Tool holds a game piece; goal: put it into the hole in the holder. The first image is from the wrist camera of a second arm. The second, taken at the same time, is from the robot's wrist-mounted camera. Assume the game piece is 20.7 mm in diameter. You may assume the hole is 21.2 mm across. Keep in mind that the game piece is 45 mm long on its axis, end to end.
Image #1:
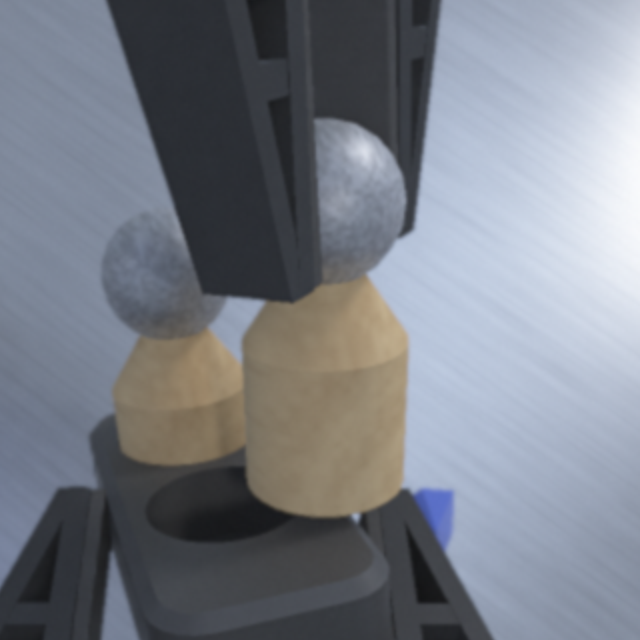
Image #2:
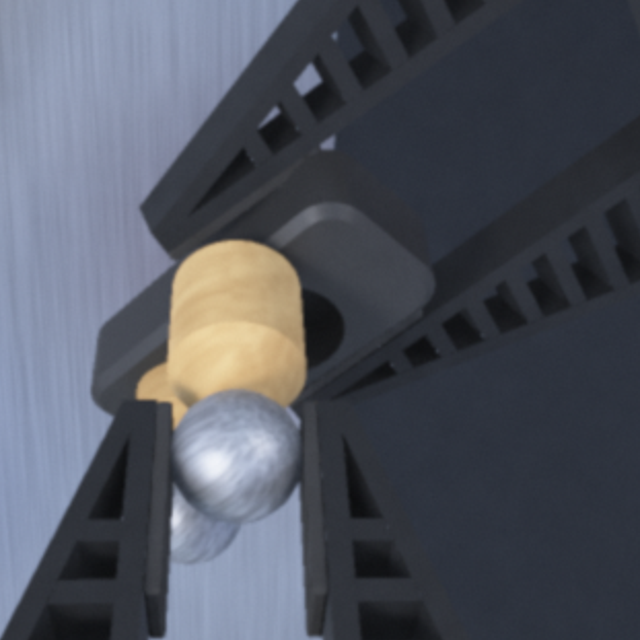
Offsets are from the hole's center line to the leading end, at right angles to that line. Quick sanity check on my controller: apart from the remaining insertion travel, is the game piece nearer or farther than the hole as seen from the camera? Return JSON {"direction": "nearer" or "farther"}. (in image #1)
{"direction": "farther"}
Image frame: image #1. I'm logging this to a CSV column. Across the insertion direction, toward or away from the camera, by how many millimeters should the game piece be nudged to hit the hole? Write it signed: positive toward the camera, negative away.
0.9
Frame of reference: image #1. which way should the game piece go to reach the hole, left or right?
left
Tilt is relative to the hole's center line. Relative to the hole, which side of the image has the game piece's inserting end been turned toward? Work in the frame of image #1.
Left
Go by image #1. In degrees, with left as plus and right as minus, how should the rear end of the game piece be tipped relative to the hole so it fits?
+2.6°
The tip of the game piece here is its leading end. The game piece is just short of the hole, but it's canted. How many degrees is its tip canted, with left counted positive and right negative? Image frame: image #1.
+2.6°
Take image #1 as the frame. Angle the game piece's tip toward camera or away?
toward
